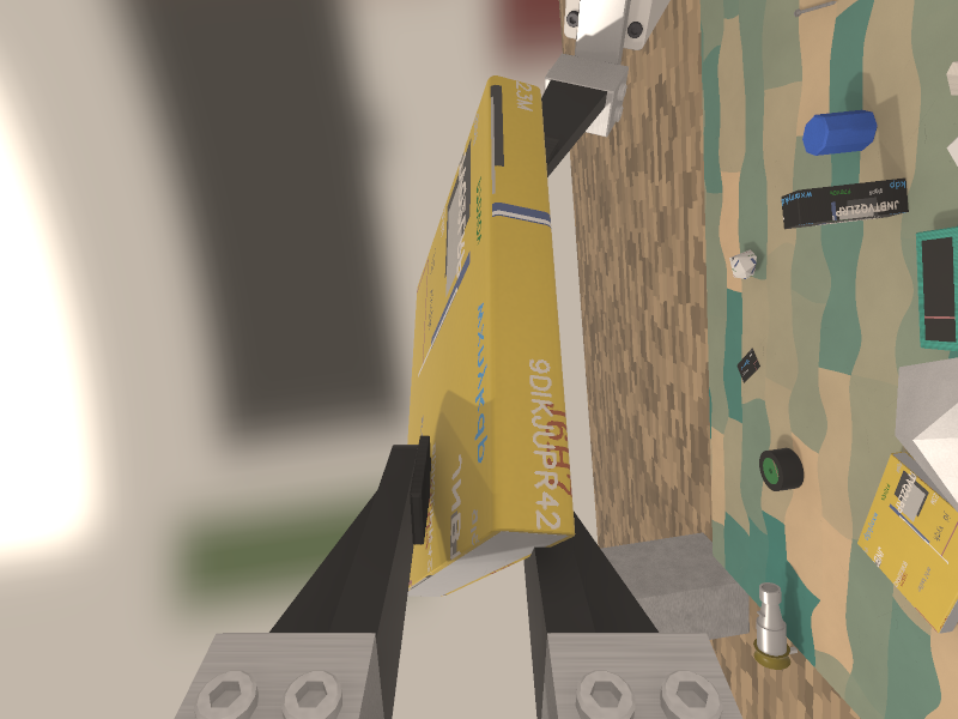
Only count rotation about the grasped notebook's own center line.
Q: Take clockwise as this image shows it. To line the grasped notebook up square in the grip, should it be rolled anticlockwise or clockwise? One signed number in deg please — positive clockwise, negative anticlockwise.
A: -16
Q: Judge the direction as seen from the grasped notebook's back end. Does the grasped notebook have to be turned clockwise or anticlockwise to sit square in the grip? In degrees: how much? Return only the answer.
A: 16 degrees anticlockwise
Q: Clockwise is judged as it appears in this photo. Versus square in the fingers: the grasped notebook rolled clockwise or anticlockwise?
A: Clockwise
